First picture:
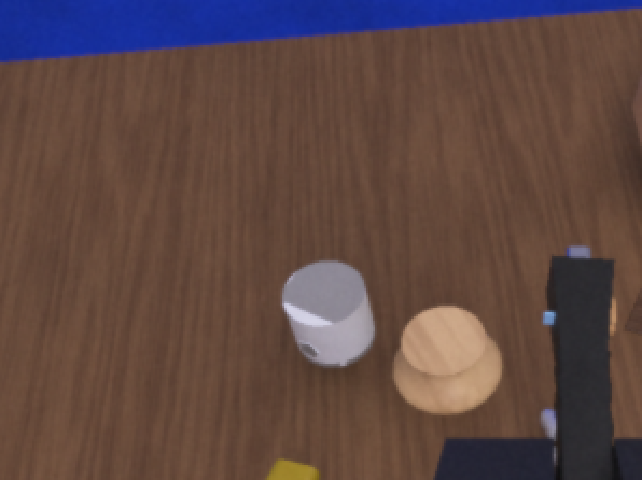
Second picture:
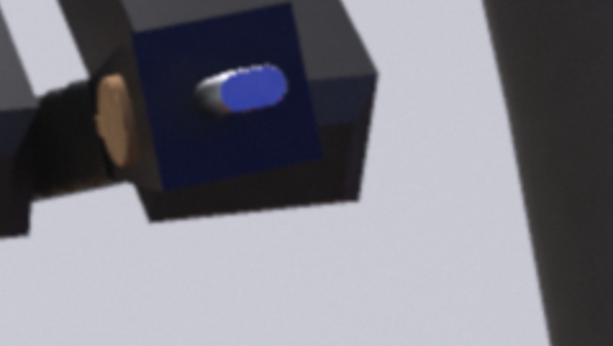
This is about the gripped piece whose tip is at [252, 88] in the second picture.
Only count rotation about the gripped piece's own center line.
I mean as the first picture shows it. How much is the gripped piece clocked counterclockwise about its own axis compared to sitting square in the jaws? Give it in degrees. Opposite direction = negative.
-6
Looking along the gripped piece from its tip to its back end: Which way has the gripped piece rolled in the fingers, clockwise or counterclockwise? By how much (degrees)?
counterclockwise, 6°
